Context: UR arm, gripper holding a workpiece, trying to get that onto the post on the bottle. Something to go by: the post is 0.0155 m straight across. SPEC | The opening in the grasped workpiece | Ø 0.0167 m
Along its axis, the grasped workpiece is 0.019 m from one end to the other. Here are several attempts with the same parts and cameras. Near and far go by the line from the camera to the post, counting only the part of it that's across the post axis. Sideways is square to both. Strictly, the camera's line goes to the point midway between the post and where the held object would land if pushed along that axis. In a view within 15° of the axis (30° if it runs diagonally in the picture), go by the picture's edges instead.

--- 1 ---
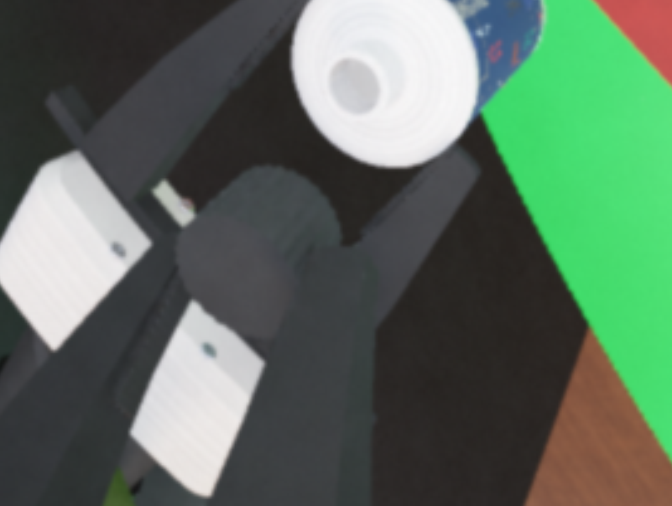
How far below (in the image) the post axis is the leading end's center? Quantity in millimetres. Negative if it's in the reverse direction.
13

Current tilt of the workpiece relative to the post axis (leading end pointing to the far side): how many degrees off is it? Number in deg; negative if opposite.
3

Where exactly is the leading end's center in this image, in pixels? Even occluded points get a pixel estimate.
[283, 223]

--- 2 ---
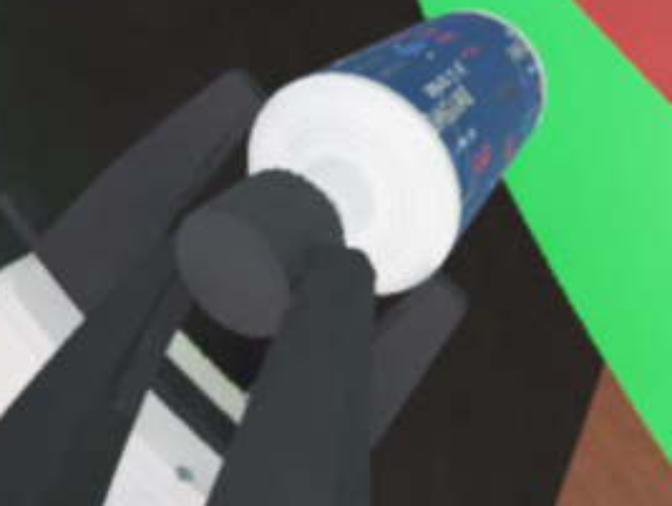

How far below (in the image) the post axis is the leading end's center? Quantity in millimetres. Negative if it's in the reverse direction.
-1

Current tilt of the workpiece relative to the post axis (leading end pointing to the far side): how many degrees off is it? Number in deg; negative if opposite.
-1

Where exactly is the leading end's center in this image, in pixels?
[290, 226]

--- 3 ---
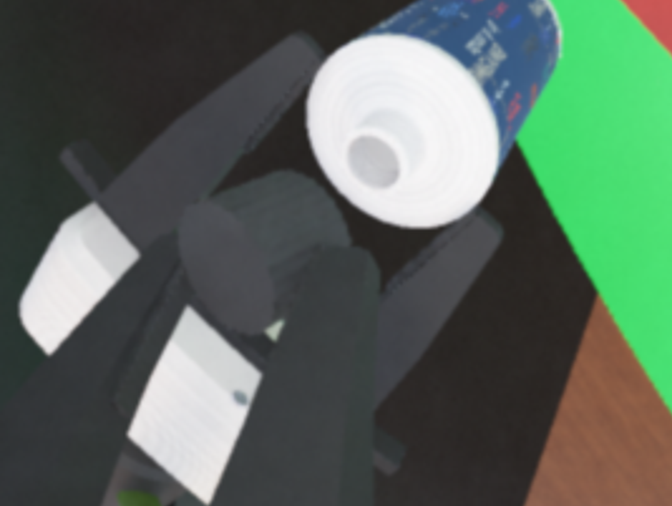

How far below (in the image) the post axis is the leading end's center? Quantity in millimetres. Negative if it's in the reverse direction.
-1

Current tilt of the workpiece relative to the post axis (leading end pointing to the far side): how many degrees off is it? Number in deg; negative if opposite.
-3

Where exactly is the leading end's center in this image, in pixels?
[302, 231]

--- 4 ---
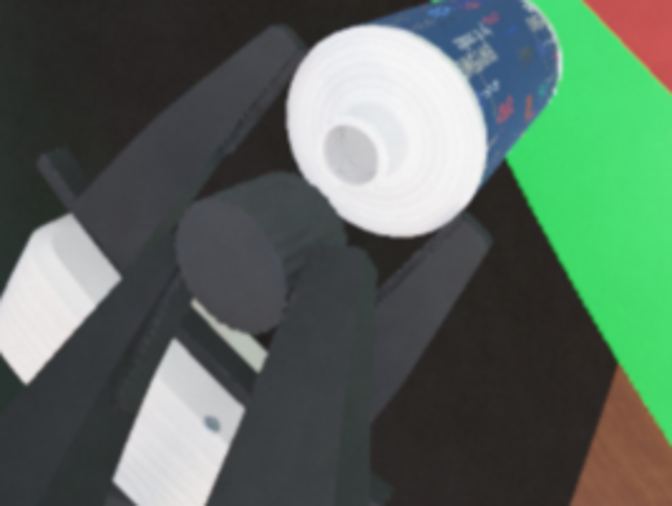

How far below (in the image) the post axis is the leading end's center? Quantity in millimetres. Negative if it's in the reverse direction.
5

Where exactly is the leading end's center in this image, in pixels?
[293, 232]

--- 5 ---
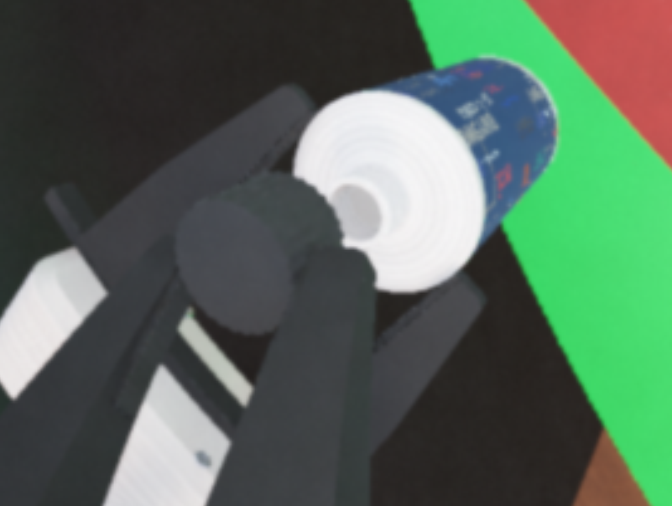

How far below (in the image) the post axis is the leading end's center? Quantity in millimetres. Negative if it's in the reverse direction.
-3

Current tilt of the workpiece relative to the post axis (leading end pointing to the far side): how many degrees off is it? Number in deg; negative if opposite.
2

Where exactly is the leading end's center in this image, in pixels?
[289, 232]

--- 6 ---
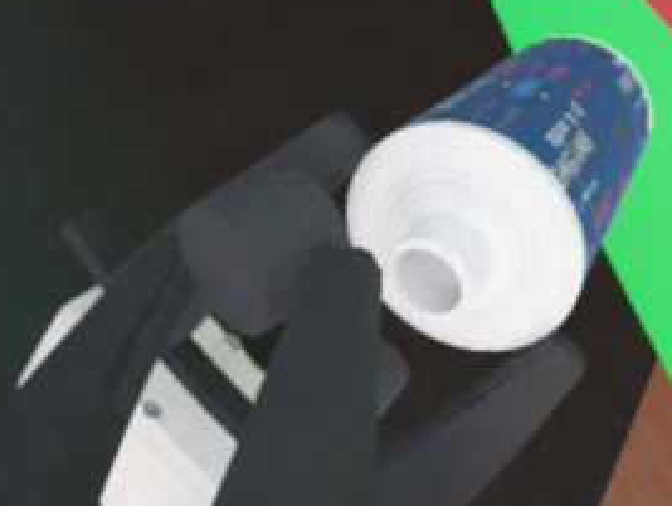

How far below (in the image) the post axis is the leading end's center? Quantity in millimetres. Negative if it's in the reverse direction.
-20

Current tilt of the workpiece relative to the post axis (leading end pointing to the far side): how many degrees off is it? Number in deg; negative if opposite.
-10

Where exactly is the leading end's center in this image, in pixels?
[305, 229]
